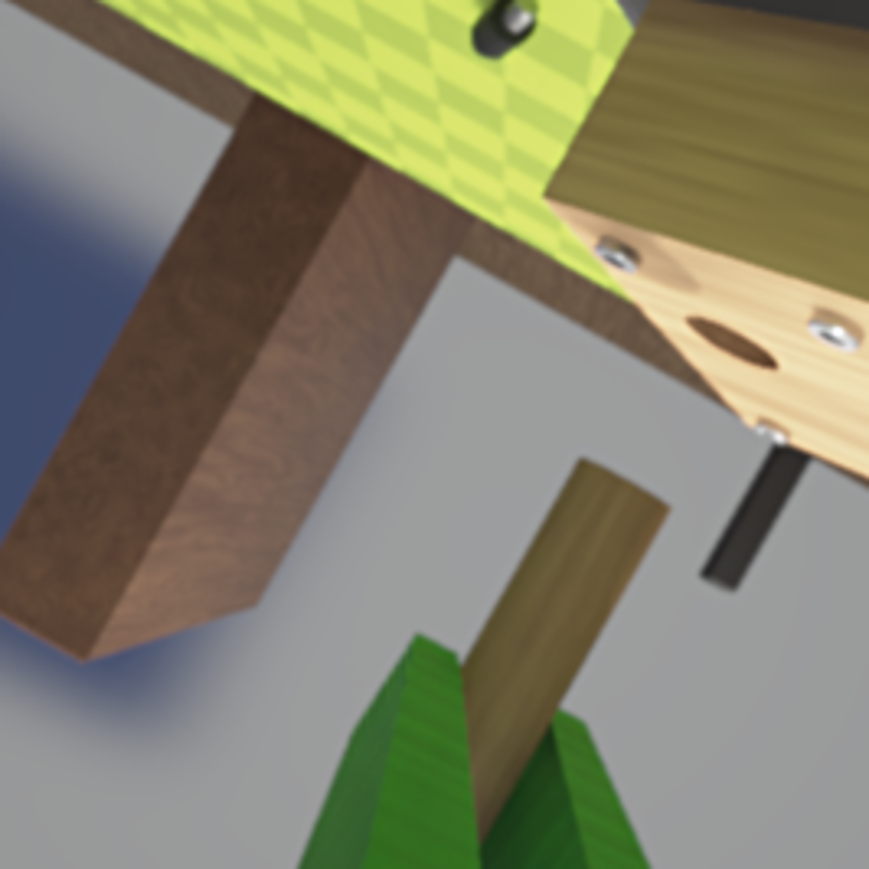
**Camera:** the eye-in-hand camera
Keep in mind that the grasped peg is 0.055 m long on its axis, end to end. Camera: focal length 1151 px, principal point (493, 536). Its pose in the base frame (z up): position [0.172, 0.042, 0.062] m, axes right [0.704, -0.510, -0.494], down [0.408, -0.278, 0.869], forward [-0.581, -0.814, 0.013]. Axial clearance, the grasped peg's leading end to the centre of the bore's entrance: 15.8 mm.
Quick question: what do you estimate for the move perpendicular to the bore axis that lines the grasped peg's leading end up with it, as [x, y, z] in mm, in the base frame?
[-0.7, -5.1, 0.0]
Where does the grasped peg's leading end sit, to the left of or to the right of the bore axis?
left
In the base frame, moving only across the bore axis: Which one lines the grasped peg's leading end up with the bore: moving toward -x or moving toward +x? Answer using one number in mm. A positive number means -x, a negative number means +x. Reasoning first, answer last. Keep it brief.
Move to the right ≈ 2.0 mm, along [0.86, -0.51, 0.00]
Move away from the viewer ≈ 4.8 mm, along [-0.51, -0.86, 0.00]
x: 2.0 × 0.86 + 4.8 × -0.51 = -0.7 mm
=> 0.7
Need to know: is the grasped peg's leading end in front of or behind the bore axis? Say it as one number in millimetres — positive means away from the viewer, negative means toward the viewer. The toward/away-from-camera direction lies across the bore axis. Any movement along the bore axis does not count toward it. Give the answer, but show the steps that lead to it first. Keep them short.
Leading end at (625, 483), bore at (731, 342)
Gap along the axis ≈ 15.8 mm
Pushed straight in, it lands at (718, 320)
Its miss has a component of 13.3 px toward the viewer
Scale that way ≈ 2.78 px/mm
Offset = 13.3 / 2.78 = 4.8 mm
=> -4.8
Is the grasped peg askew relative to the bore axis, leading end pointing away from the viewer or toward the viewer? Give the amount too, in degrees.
0°
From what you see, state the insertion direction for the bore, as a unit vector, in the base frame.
[0.00, 0.00, -1.00]
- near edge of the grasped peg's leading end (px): (627, 478)
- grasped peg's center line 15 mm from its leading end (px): (537, 637)
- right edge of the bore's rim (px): (779, 368)
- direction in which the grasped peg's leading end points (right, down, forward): [0.49, -0.87, -0.01]
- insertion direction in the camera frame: [0.49, -0.87, -0.01]
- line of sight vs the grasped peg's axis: 85°
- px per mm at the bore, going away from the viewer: 2.7
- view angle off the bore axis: 77°
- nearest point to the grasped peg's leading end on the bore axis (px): (643, 498)
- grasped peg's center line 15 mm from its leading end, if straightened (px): (537, 637)
